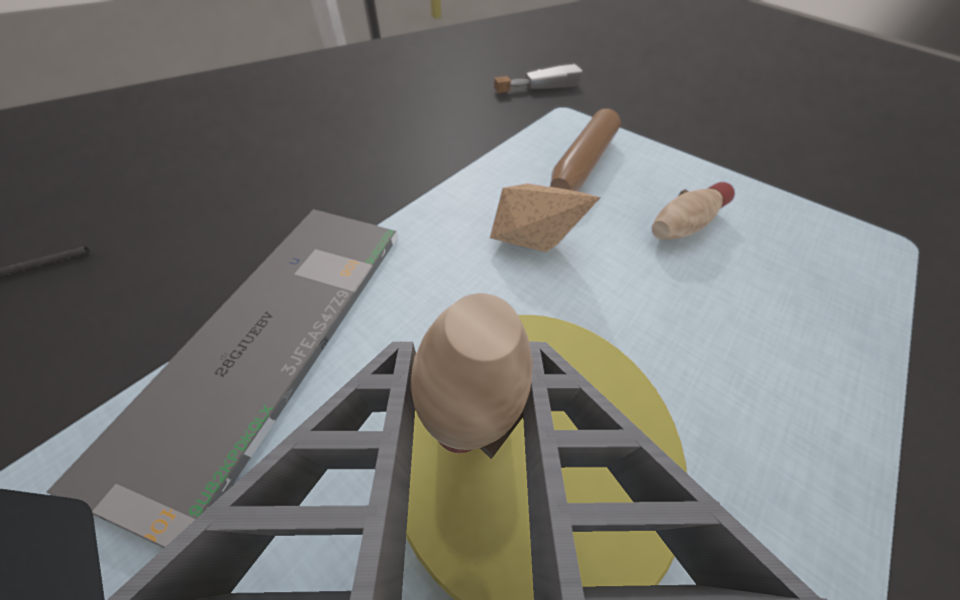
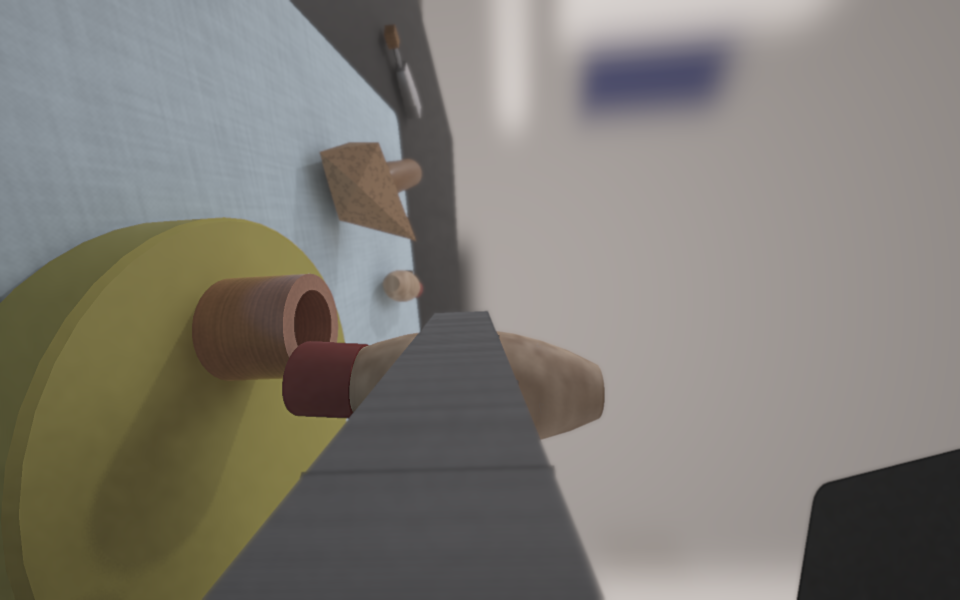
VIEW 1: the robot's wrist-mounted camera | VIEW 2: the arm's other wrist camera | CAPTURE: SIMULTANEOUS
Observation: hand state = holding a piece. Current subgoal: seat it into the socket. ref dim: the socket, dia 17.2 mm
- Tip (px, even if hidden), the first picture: [459, 425]
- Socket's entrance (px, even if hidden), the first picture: [473, 379]
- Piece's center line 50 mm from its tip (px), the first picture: [476, 353]
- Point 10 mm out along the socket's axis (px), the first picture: [473, 366]
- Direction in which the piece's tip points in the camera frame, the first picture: [-0.10, 0.54, 0.83]
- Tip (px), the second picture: [302, 377]
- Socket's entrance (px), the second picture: [314, 325]
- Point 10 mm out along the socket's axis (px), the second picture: [355, 323]
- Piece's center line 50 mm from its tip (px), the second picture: [546, 388]
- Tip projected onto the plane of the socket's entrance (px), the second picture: [285, 378]
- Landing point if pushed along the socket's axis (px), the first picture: [460, 429]
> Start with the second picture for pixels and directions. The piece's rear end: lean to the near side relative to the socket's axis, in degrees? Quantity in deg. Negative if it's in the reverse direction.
-2
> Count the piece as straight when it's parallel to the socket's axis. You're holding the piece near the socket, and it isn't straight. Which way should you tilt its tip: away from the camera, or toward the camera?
away
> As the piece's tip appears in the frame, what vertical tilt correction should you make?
Tip tilted down
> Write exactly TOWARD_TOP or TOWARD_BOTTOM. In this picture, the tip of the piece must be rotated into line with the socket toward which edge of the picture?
TOWARD_BOTTOM
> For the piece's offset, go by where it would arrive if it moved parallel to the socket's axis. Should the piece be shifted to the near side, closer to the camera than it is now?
No
